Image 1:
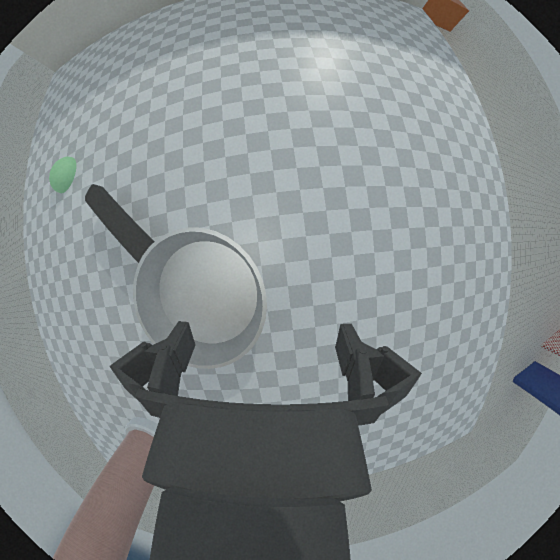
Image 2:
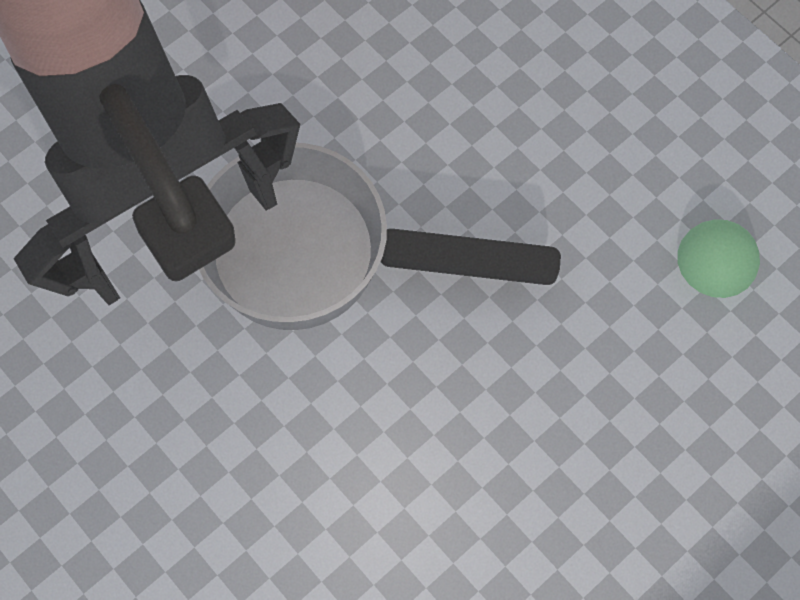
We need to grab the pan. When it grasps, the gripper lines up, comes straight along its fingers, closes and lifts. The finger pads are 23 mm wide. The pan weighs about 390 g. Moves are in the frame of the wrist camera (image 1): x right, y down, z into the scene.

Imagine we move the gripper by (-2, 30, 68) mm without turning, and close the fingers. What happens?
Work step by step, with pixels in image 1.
Open fingertips: (217, 346) and (318, 347)
Their height above the table: 8 mm
Way in: a finger hits the pan at (210, 368).
Answer: A finger hits the pan on the way in.

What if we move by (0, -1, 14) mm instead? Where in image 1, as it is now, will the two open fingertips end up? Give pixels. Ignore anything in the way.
(198, 328) and (332, 329)

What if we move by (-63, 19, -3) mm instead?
(126, 350) and (248, 363)
